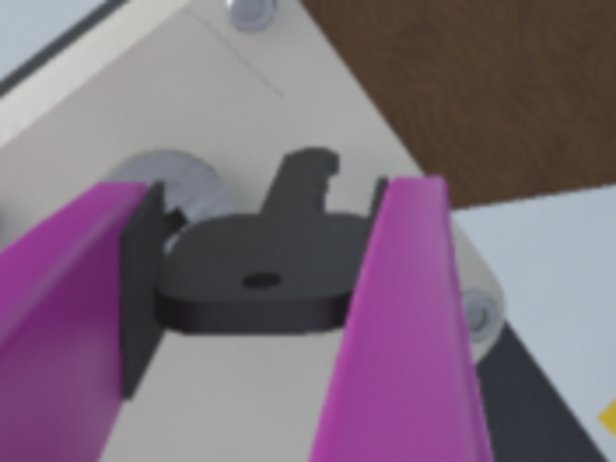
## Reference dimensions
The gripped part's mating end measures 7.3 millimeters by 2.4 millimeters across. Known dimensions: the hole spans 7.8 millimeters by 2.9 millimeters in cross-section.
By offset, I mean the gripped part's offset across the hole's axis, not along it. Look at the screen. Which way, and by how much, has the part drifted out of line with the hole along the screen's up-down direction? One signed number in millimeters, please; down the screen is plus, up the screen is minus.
-8.3 mm
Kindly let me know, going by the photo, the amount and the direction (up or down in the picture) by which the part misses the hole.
Up, 8.3 mm
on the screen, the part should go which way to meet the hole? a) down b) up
a
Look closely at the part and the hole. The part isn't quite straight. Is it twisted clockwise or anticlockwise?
clockwise
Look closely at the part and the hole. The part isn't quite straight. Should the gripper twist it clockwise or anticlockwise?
anticlockwise
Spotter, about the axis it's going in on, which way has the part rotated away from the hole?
Clockwise
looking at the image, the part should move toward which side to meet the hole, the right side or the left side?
the left side
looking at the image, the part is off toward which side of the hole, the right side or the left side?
the right side
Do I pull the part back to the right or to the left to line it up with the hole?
left
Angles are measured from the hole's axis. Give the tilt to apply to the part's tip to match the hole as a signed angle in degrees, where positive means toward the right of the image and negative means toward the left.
-20°
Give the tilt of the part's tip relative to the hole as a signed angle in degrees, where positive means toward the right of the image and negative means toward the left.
+20°
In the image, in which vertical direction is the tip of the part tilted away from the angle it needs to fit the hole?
Up
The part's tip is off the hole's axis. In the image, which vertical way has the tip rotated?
Up
